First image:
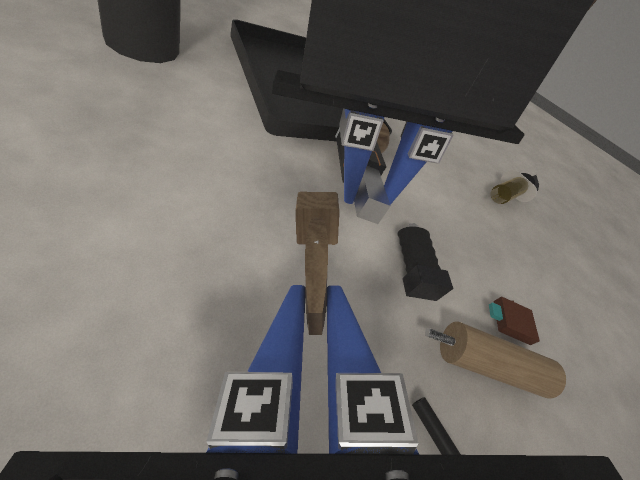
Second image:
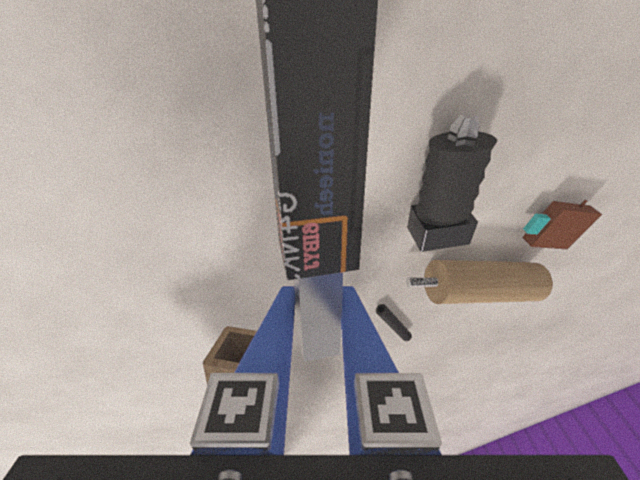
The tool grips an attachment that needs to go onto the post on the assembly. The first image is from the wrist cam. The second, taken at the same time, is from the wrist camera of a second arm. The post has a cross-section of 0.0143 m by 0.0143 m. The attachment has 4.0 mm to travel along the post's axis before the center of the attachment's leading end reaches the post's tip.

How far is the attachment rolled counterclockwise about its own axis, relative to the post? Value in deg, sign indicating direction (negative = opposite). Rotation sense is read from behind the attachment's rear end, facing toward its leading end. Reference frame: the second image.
23
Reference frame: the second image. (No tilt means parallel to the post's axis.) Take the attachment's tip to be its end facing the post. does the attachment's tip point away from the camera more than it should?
yes
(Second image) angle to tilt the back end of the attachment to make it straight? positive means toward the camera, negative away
-4°
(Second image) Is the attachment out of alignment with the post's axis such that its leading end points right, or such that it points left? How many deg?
3 degrees right
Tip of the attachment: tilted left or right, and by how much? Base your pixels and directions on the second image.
Right by 3°
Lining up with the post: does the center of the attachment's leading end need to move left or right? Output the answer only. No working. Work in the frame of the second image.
Right
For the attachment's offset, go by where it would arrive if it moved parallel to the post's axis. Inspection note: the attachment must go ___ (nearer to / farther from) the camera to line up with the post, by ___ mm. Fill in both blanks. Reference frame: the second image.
Nearer to, 8.5 mm
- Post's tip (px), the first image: [373, 211]
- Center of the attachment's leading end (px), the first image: [317, 209]
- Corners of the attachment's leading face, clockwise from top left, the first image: [297, 191], [338, 191], [336, 225], [298, 225]
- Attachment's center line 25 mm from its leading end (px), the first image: [317, 234]
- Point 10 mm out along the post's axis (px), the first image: [376, 221]
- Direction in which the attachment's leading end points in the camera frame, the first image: [0.00, -0.58, 0.82]
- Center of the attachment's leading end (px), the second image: [238, 347]
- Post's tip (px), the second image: [318, 343]
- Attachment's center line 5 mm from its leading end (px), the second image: [239, 355]
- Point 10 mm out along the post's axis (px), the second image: [318, 359]
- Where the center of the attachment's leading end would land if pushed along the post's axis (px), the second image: [237, 340]
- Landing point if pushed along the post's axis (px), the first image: [317, 205]
